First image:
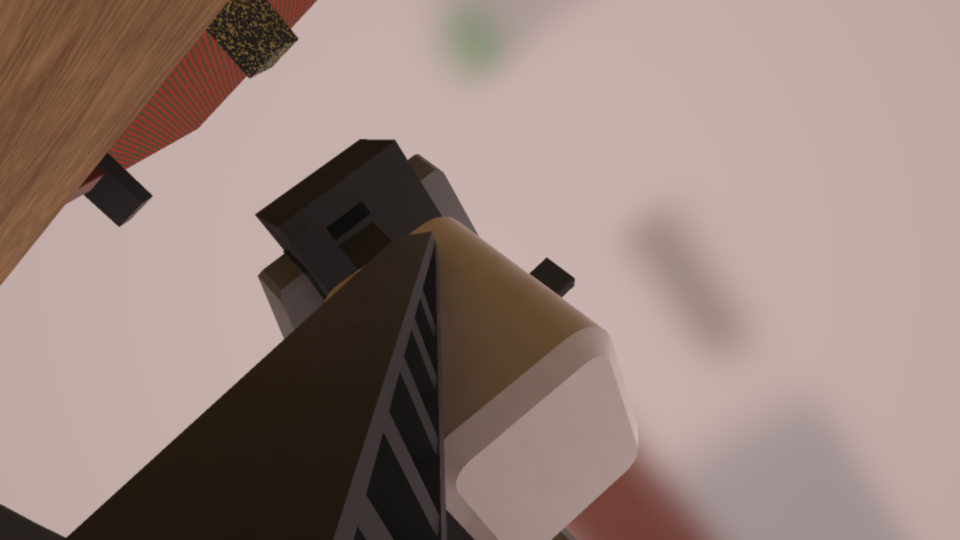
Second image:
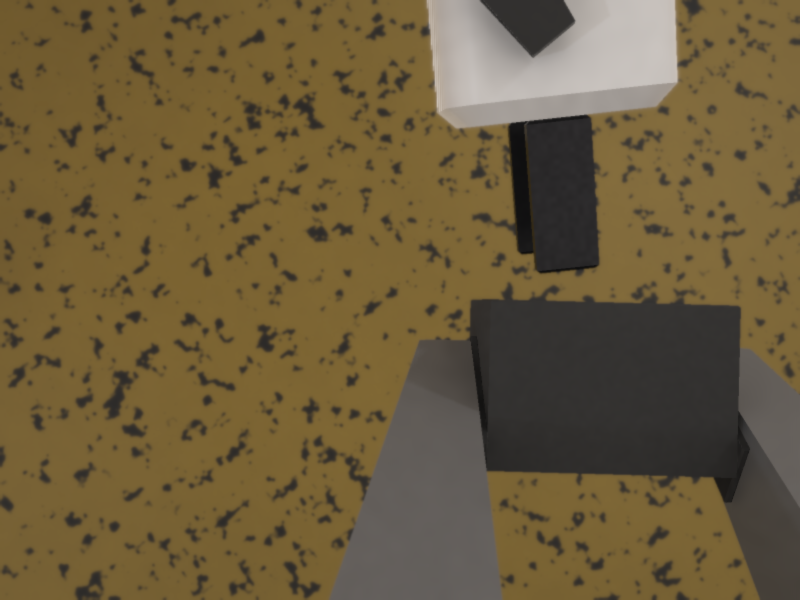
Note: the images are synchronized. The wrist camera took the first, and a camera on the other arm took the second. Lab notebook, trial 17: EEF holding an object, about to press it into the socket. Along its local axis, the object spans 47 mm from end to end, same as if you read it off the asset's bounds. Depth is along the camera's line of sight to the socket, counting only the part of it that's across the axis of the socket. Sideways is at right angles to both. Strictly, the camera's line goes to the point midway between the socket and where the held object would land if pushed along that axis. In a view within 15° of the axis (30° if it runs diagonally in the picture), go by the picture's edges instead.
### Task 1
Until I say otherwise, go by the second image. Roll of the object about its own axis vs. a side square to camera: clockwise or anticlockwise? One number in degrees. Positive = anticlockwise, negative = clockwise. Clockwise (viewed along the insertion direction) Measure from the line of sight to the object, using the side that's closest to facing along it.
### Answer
+10
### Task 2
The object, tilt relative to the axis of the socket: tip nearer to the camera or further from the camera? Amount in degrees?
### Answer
13° further
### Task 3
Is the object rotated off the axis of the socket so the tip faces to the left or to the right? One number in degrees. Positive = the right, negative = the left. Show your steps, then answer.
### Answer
Tip at (555, 260)
20 mm back along its center line: (542, 72)
If it were straight, that would be at (559, 78)
The difference has a component of 16.9 px to the left
At about 9.52 px/mm, that's 16.9 / 9.52 = 1.8 mm
Its back end leans asin(1.8 / 20) = 5° that way, so its tip points to the right
Answer: +5
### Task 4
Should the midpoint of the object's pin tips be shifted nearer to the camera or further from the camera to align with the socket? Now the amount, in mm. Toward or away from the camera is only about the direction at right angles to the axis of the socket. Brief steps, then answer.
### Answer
The second image: tip at (555, 260), socket at (566, 301)
The first image: tip at (376, 264), socket at (370, 250)
Let g be the gap along the axis, d the offset away from the second image's camera, and s the offset to the right in the second image
s ≈ -1.3 mm
In the second image it looks 4.5 mm out along the axis: 1.0 g = 4.5
In the first image it looks 1.8 mm out along the axis: 0.4 g - 0.71 d + 0.58 s = 1.8
Solving: g = 4.5 mm, d = -1.1 mm
Answer: 1.1 mm further
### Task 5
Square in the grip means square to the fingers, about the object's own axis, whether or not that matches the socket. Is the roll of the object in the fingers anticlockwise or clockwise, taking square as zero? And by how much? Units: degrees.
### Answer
10° anticlockwise
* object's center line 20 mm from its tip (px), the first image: (433, 327)
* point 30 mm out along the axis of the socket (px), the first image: (461, 291)
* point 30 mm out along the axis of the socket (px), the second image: (573, 30)
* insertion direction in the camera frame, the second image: [-0.03, 1.00, 0.00]
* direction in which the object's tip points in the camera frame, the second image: [0.11, 0.97, 0.21]
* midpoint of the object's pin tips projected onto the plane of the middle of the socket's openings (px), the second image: (554, 301)
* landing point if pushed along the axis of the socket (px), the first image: (365, 259)
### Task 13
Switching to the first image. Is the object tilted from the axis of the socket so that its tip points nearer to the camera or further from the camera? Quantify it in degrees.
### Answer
7° nearer
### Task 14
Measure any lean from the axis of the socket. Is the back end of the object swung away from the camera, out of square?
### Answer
Yes
